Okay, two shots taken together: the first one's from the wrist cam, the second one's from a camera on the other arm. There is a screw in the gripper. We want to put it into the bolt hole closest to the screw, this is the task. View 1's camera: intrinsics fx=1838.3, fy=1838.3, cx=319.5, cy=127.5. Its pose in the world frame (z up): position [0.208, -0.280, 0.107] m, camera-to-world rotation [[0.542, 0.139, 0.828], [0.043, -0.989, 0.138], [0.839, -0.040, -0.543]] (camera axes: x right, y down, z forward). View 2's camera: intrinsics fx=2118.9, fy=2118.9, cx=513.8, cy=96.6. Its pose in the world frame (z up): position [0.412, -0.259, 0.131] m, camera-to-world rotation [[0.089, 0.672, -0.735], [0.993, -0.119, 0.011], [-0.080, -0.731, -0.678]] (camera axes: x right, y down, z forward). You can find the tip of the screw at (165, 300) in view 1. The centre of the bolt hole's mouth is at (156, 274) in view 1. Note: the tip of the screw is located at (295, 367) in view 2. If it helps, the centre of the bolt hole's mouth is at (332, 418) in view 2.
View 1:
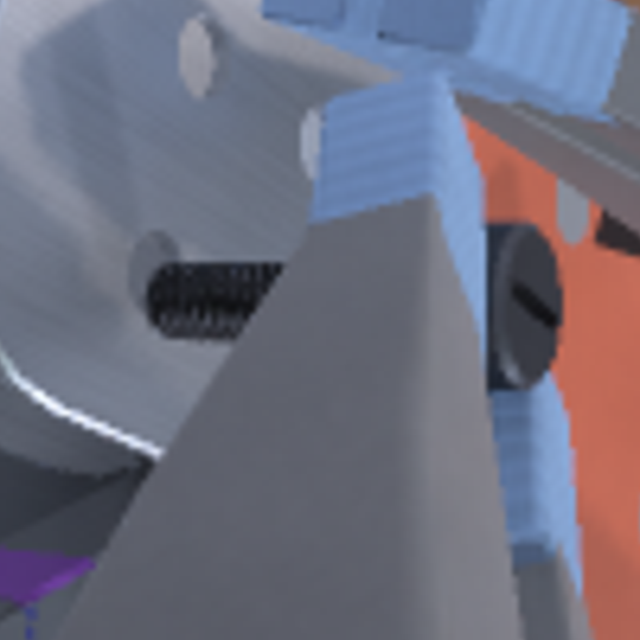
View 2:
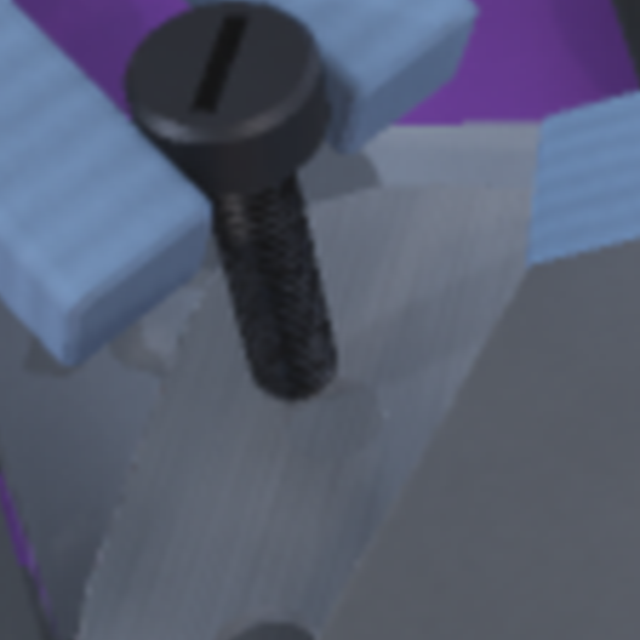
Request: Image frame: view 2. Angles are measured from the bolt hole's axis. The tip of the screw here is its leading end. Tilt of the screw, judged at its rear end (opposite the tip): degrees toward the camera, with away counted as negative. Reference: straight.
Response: 4°

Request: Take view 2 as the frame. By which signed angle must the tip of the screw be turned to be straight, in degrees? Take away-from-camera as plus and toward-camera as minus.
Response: -4°

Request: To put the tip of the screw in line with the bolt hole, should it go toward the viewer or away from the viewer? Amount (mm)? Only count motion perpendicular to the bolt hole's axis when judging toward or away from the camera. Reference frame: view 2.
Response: 2.7 mm toward

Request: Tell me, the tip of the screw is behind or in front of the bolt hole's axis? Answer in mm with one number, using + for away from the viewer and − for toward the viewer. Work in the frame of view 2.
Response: 2.7
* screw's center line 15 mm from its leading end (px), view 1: (341, 302)
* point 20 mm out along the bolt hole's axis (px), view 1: (379, 275)
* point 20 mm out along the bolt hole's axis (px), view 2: (287, 213)
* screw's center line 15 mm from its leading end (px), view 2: (260, 226)
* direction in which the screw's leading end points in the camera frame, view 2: [0.07, 0.68, 0.73]
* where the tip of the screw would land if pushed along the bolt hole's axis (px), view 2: (301, 394)
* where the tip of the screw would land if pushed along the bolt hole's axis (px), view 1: (135, 300)
